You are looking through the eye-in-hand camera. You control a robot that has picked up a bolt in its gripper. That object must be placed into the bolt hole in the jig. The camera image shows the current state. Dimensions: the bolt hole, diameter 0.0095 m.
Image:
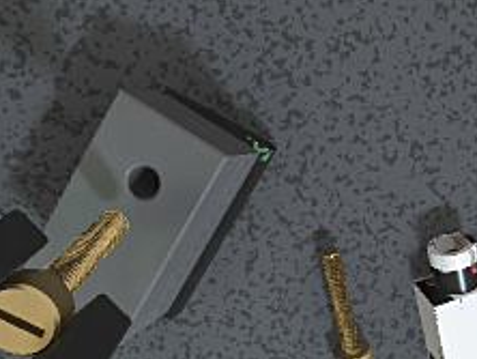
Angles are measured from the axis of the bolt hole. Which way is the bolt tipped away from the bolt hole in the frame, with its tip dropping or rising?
rising

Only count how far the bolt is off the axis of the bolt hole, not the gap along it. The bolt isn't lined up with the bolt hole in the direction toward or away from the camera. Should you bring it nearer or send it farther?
Nearer

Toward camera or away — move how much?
7 mm toward the camera.

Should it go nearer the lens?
Yes

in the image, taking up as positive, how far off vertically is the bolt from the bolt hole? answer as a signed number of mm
-9 mm

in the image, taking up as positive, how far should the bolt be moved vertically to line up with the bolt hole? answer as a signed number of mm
+9 mm

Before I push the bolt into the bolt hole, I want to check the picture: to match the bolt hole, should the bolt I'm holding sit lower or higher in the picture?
higher

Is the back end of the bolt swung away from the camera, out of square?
No

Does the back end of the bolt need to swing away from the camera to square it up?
Yes

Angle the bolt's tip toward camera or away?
toward
